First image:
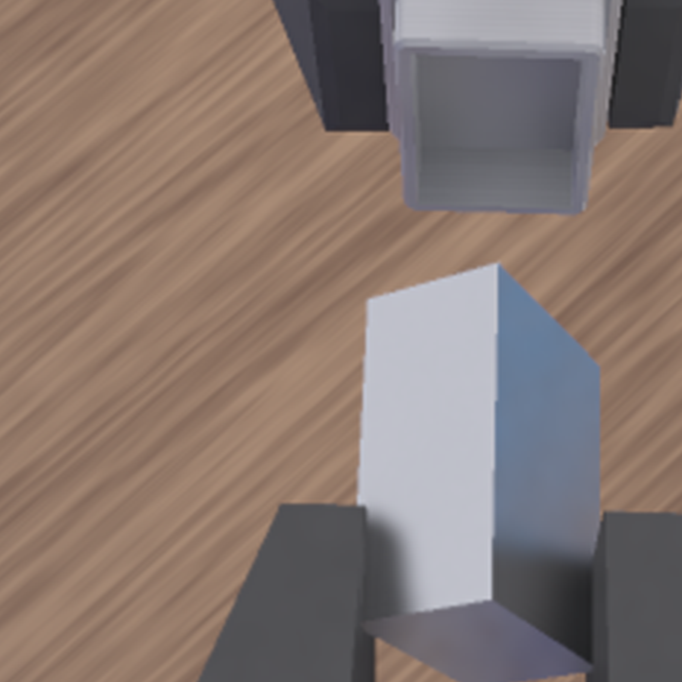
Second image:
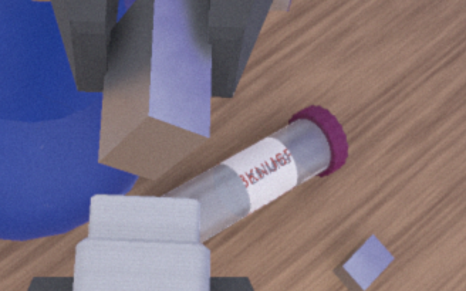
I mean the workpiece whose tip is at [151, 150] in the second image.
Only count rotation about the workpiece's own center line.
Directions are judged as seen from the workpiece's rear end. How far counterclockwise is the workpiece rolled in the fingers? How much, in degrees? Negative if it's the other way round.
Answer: +30
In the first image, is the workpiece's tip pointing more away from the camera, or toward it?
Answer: away
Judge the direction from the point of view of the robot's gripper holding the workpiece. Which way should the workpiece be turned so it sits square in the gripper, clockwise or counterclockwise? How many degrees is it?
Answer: 30° clockwise
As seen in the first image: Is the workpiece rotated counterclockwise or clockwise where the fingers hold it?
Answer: counterclockwise
